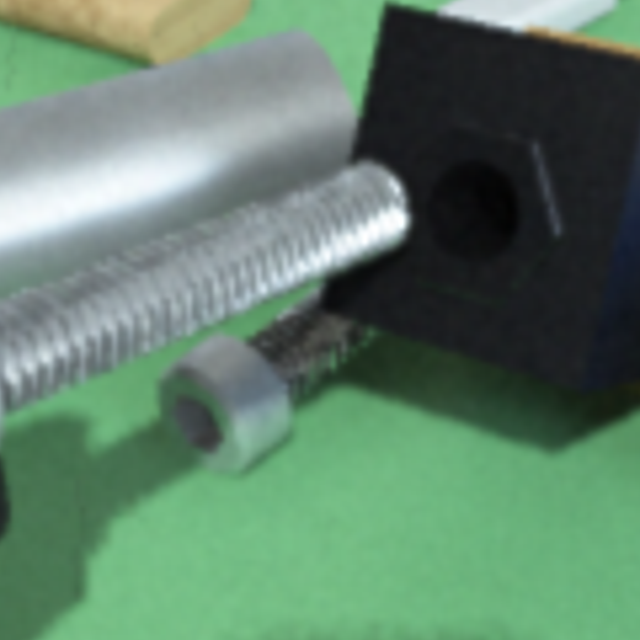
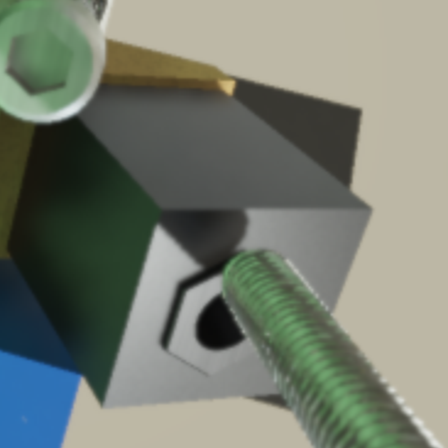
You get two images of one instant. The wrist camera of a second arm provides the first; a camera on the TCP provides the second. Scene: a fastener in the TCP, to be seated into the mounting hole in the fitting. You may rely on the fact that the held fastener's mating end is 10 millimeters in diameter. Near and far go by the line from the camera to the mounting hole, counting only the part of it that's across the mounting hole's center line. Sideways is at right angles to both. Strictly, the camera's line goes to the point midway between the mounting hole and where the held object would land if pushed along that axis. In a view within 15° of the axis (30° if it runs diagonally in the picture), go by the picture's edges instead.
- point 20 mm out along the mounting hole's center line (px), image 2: (315, 419)
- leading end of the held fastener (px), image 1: (375, 204)
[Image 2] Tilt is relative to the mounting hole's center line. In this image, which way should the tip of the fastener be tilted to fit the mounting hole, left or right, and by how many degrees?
Left, 5 degrees
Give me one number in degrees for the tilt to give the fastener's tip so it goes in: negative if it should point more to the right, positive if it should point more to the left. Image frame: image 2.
+5°
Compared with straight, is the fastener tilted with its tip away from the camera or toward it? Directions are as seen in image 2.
It's tilted with its tip away from the camera.
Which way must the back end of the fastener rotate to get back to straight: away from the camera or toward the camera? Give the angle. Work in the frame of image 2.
Away from the camera, 23°
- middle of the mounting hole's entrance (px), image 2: (229, 318)
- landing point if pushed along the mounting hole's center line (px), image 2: (239, 262)
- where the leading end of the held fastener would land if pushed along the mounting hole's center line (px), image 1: (394, 205)
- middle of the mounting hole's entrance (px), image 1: (473, 212)
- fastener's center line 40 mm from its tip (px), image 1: (74, 329)
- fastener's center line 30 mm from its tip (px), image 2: (337, 395)
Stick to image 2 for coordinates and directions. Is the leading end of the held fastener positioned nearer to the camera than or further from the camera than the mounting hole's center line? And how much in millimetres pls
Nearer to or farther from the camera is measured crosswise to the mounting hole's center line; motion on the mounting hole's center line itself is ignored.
nearer, 7.2 mm
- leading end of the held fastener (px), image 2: (257, 281)
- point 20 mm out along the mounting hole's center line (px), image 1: (382, 208)
